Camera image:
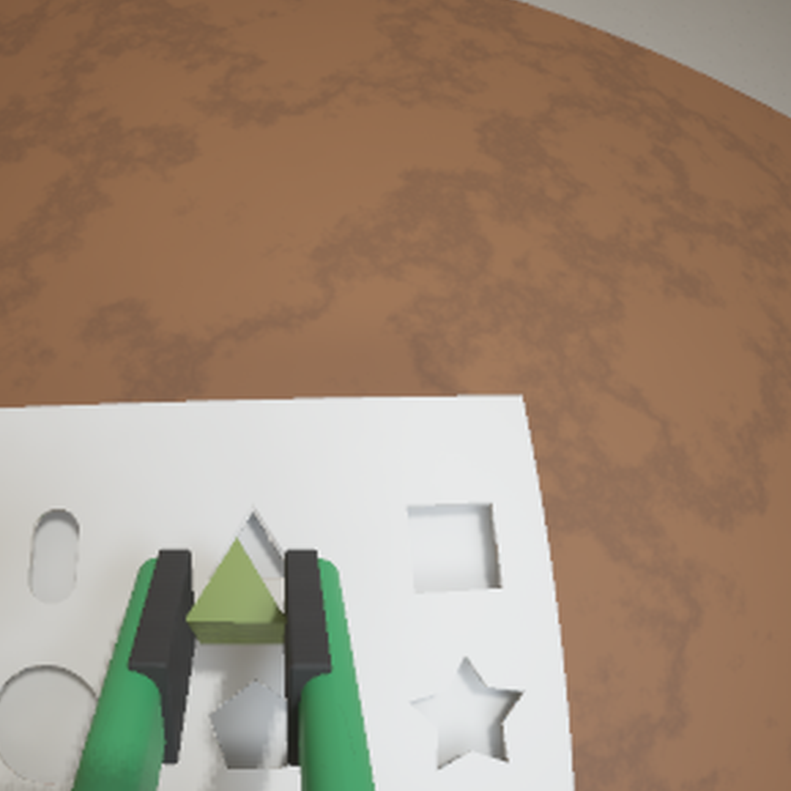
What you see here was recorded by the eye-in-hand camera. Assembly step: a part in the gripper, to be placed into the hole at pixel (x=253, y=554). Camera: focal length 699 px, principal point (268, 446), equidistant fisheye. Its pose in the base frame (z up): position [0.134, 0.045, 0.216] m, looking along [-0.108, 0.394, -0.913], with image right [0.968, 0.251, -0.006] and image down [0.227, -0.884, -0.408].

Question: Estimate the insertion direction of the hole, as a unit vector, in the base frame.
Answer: [0.00, 0.00, -1.00]
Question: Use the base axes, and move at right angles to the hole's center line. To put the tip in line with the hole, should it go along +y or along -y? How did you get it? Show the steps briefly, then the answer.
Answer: Move right ≈ 2.0 mm, along [0.97, 0.25, 0.00]
Move toward the bottom of the picture ≈ -17.5 mm, along [0.25, -0.97, 0.00]
y: 2.0 × 0.25 + -17.5 × -0.97 = 17.5 mm
Answer: +y
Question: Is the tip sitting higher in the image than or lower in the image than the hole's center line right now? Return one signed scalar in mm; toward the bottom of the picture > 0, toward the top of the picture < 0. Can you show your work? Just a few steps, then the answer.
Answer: Tip at (242, 621), hole at (253, 554)
Gap along the axis ≈ 7.1 mm
Pushed straight in, it lands at (244, 626)
Its miss has a component of 72.2 px toward the bottom of the picture
Scale that way ≈ 4.11 px/mm
Offset = 72.2 / 4.11 = 17.6 mm
Answer: 17.6
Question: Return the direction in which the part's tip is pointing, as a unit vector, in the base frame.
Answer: [0.00, 0.00, -1.00]
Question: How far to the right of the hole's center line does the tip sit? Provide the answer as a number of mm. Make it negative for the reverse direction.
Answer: -2.0
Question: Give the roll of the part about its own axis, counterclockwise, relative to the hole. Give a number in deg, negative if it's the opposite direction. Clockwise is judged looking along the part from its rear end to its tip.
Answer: -1
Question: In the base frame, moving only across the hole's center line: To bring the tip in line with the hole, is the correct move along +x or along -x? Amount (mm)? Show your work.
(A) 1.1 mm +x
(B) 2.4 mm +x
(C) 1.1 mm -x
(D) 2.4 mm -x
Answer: Move right ≈ 2.0 mm, along [0.97, 0.25, 0.00]
Move toward the bottom of the picture ≈ -17.5 mm, along [0.25, -0.97, 0.00]
x: 2.0 × 0.97 + -17.5 × 0.25 = -2.4 mm
Answer: D
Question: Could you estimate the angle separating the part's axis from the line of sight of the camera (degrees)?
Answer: 10 degrees
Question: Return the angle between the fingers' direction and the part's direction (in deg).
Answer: 45 degrees
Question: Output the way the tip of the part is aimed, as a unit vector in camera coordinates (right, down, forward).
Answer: [0.01, 0.41, 0.91]
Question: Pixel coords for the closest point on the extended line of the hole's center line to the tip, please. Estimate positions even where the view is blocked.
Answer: (252, 546)
